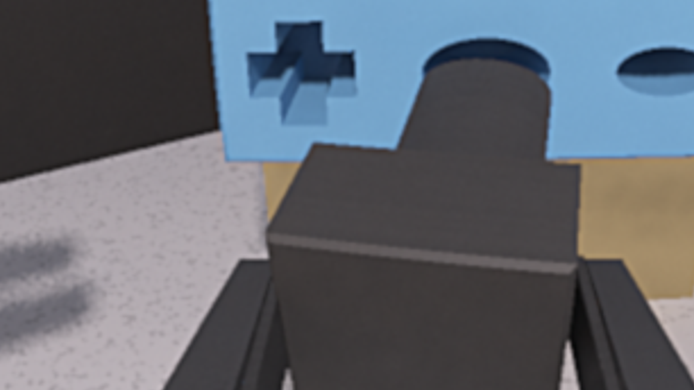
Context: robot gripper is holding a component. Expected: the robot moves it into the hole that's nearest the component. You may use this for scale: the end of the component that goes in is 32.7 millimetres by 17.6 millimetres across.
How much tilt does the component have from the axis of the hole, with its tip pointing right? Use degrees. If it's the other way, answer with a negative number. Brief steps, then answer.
Tip at (485, 91)
50 mm back along its center line: (455, 215)
If it were straight, that would be at (502, 179)
The difference has a component of 53.3 px left
At about 5.23 px/mm, that's 53.3 / 5.23 = 10.2 mm
Its back end leans asin(10.2 / 50) = 12° that way, so its tip points right
Final answer: 12
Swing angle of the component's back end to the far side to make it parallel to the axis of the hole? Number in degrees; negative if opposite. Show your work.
Tip at (485, 91)
50 mm back along its center line: (455, 215)
If it were straight, that would be at (502, 179)
The difference has a component of 30.9 px to the far side
At about 4.67 px/mm, that's 30.9 / 4.67 = 6.6 mm
Its back end leans asin(6.6 / 50) = 8° that way, so its tip points to the near side
Final answer: -8
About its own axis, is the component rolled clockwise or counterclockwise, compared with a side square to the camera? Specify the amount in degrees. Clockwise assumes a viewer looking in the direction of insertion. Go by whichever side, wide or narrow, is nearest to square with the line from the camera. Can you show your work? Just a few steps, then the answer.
Across its tip, its midline runs from (421, 87) to (551, 96)
Square to the camera, that would run from (422, 76) to (549, 107)
So it's rolled about 11° counterclockwise
Final answer: counterclockwise, 11°
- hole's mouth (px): (486, 72)
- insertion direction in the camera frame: [0.00, -0.35, 0.94]
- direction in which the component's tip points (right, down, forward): [0.17, -0.50, 0.85]
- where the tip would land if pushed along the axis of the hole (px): (482, 72)
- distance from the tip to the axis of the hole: 1.1 mm
